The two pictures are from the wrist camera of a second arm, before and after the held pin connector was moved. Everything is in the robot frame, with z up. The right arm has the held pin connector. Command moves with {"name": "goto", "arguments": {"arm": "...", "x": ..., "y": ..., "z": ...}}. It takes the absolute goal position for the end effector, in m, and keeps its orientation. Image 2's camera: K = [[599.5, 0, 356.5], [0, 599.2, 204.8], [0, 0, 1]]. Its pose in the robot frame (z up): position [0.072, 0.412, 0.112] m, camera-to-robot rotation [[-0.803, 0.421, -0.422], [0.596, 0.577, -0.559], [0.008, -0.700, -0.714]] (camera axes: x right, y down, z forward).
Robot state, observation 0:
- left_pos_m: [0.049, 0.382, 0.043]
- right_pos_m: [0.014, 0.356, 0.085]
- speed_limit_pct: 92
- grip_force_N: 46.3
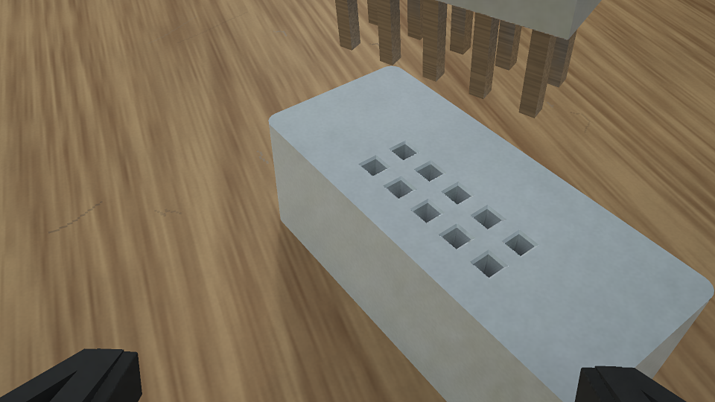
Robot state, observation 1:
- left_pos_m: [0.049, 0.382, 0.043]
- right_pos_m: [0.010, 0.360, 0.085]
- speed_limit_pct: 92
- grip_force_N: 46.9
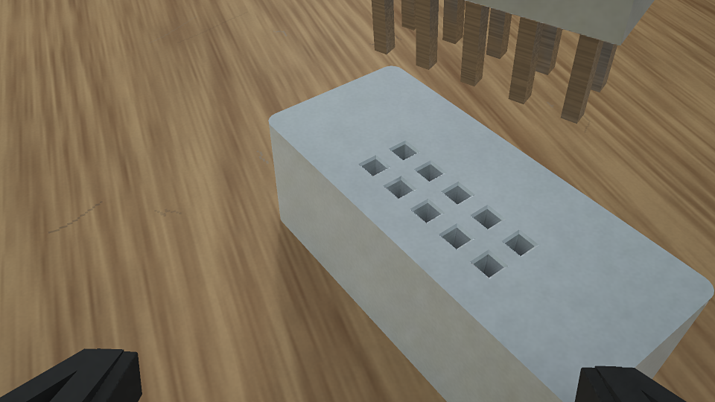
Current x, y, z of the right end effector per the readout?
[0.010, 0.360, 0.085]
